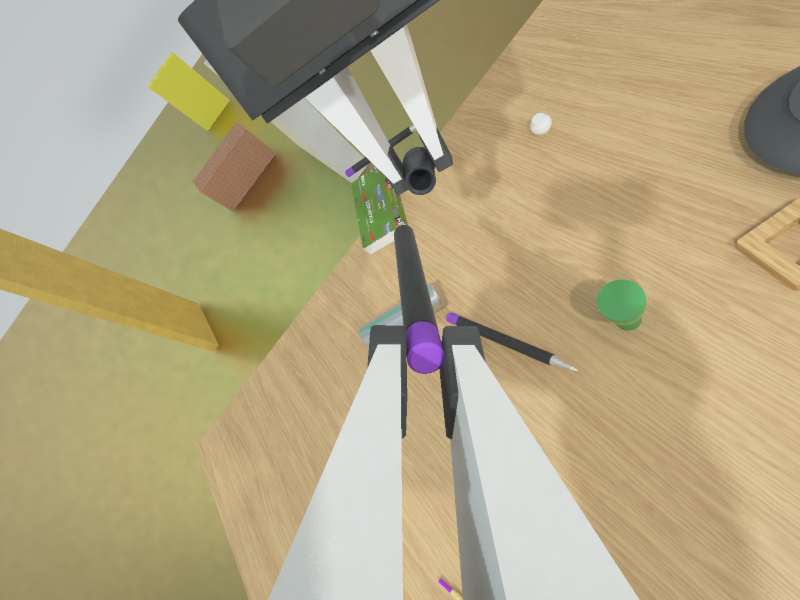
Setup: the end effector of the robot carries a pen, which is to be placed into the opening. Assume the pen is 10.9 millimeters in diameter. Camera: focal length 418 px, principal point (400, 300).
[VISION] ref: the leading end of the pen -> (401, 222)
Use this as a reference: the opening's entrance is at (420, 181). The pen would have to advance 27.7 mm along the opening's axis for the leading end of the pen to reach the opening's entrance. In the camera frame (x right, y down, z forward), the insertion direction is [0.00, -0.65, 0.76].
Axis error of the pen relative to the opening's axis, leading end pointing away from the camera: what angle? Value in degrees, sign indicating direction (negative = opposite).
13.7
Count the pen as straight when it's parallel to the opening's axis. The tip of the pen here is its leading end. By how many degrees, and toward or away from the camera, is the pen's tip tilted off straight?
13.7 degrees, away from the camera.
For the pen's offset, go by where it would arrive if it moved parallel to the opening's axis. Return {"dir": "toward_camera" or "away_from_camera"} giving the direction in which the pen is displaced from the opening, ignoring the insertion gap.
{"dir": "away_from_camera"}
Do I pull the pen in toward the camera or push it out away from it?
Pull it in toward the camera, 12.3 mm.
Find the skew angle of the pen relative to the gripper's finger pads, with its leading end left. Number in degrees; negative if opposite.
2.4
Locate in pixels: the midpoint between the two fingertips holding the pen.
(423, 348)
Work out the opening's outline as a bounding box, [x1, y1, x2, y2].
[409, 170, 431, 191]
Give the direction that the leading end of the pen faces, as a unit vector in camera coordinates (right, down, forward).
[-0.05, -0.45, 0.89]
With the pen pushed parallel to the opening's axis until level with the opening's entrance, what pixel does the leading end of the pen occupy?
(401, 200)
